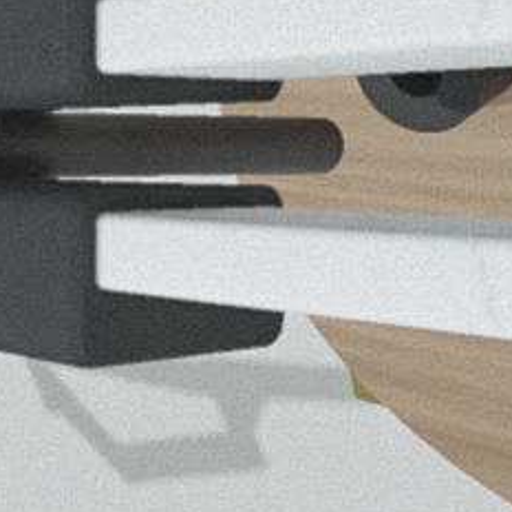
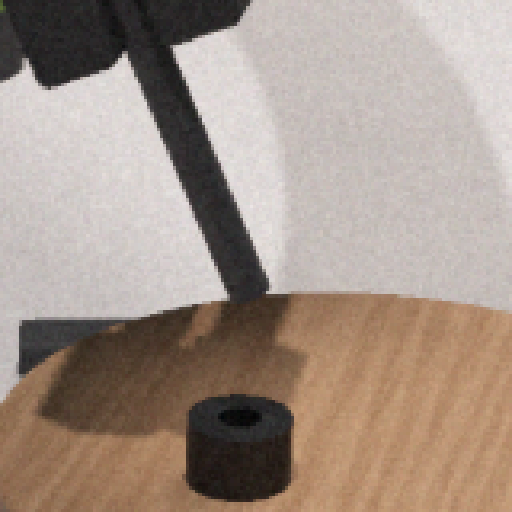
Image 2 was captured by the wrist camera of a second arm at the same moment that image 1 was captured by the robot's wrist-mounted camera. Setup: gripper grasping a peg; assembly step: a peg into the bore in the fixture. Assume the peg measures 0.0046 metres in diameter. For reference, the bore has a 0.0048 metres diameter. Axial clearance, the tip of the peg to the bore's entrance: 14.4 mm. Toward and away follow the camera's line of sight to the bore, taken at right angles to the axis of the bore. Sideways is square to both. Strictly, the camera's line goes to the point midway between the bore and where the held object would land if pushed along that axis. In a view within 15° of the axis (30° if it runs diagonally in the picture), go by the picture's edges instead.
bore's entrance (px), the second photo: (240, 417)
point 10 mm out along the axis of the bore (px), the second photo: (243, 331)

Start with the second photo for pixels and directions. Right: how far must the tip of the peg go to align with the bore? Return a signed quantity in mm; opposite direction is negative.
-1
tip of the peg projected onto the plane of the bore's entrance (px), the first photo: (416, 78)
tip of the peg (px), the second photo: (250, 294)
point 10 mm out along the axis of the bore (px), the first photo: (347, 117)

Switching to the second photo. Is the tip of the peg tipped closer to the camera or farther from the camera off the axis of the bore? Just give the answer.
closer

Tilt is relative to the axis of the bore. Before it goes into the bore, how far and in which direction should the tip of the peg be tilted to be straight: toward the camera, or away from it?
4° away from the camera
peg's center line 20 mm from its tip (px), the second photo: (179, 125)
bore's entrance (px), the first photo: (414, 72)
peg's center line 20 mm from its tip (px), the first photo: (144, 145)
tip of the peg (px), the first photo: (319, 145)
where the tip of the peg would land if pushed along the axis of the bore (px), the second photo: (245, 417)

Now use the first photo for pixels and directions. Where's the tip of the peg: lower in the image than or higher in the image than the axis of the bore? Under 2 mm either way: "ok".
ok
